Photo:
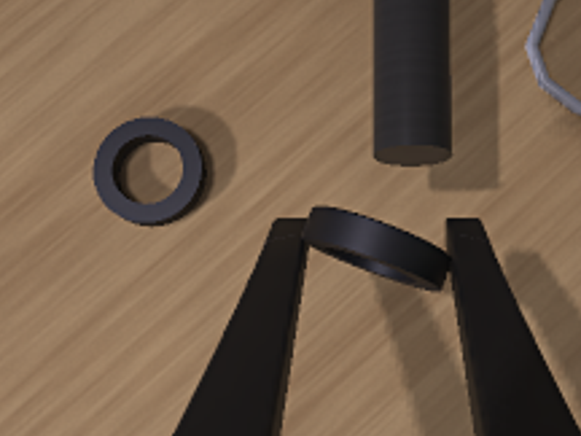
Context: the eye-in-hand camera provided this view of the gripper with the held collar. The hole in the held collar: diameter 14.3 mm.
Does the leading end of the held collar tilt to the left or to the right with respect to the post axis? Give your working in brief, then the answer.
Leading end at (382, 233)
10 mm back along its center line: (358, 297)
If it were straight, that would be at (382, 302)
The difference has a component of 24.2 px to the left
At about 6.91 px/mm, that's 24.2 / 6.91 = 3.5 mm
Its back end leans asin(3.5 / 10) = 20° that way, so its leading end points to the right
Answer: Right
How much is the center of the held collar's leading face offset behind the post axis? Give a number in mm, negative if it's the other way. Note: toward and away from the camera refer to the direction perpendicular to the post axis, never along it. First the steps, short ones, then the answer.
Leading end at (382, 233), post at (412, 156)
Gap along the axis ≈ 15.8 mm
Pushed straight on, it lands at (382, 129)
Its miss has a component of 27.0 px toward the viewer
Scale that way ≈ 1.82 px/mm
Offset = 27.0 / 1.82 = 14.8 mm
Answer: -14.8
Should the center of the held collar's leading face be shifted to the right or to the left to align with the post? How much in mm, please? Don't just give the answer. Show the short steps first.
Leading end at (382, 233), post at (412, 156)
Gap along the axis ≈ 15.8 mm
Pushed straight on, it lands at (382, 129)
Its miss has a component of 30.4 px to the left
Scale that way ≈ 6.29 px/mm
Offset = 30.4 / 6.29 = 4.8 mm
Answer: Right, 4.8 mm
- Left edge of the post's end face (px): (373, 156)
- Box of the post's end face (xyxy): [373, 144, 452, 166]
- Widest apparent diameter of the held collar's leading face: 150 px
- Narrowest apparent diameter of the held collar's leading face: 22 px
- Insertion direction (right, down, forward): [0.00, -0.99, 0.15]
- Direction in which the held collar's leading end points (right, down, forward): [0.35, -0.93, 0.12]
